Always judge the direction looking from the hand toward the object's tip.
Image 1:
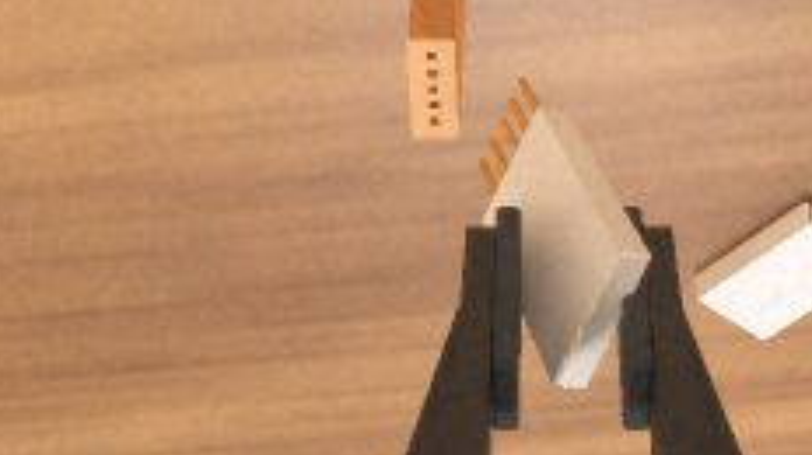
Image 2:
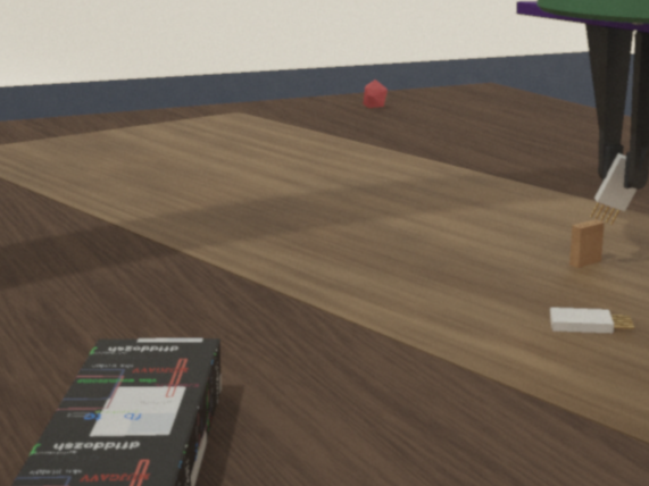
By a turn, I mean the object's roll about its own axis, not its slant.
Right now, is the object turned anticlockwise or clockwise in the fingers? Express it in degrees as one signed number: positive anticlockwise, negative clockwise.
-26
